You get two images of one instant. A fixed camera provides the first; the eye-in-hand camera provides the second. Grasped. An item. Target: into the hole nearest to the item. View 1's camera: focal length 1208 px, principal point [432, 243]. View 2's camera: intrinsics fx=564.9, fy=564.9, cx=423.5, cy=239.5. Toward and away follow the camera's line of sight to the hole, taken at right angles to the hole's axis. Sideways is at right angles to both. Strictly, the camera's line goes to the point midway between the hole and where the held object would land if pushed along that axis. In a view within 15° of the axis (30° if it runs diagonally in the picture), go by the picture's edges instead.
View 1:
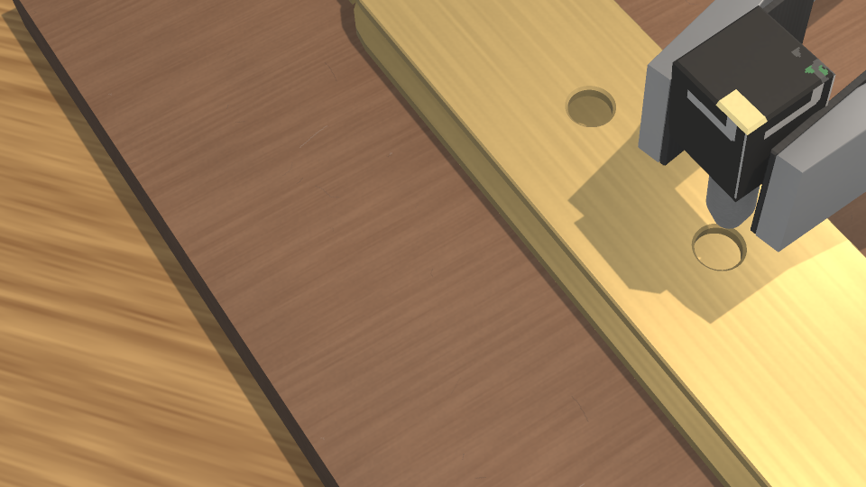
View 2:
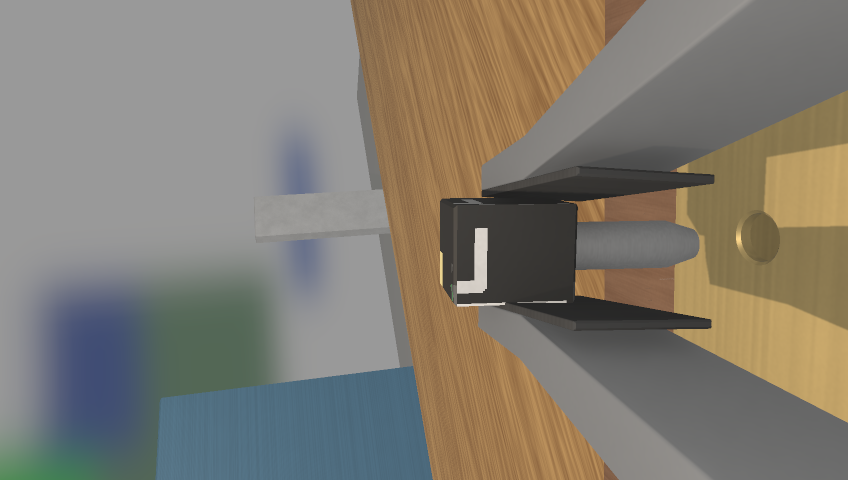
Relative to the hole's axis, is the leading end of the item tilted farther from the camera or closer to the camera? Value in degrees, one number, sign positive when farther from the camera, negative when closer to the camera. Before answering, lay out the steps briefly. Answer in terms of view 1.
If it were straight, the item would be seen about 33° from end-on
It's seen about 29° from end-on
Its back end leans 33 - 29 = 4° closer to the camera, so its leading end points farther from the camera
Answer: 4
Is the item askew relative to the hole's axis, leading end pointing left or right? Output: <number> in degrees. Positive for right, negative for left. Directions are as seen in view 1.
5
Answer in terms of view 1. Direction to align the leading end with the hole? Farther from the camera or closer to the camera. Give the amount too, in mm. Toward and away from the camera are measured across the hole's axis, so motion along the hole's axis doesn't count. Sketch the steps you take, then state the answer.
View 1: leading end at [728, 215], hole at [719, 247]
View 2: leading end at [690, 243], hole at [756, 237]
Let g be the gap along the axis, d the offset away from view 1's camera, and s the offset to the right in view 1
s ≈ -0.4 mm
In view 1 it looks 5.7 mm out along the axis: 0.52 g + 0.85 d = 5.7
In view 2 it looks 10.1 mm out along the axis: 0.73 g - 0.64 d - 0.24 s = 10.1
Solving: g = 12.7 mm, d = -1.1 mm
Answer: 1.1 mm farther
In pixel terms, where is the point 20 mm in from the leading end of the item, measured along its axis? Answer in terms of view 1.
[738, 154]
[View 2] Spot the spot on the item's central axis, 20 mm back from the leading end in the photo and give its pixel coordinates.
[581, 245]
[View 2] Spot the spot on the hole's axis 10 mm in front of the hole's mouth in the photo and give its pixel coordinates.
[708, 242]
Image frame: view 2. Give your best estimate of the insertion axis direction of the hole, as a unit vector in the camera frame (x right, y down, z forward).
[0.97, -0.08, 0.22]
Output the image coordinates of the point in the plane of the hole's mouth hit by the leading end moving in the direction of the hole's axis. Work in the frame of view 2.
[751, 238]
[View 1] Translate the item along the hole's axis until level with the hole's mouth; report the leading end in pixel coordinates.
[715, 250]
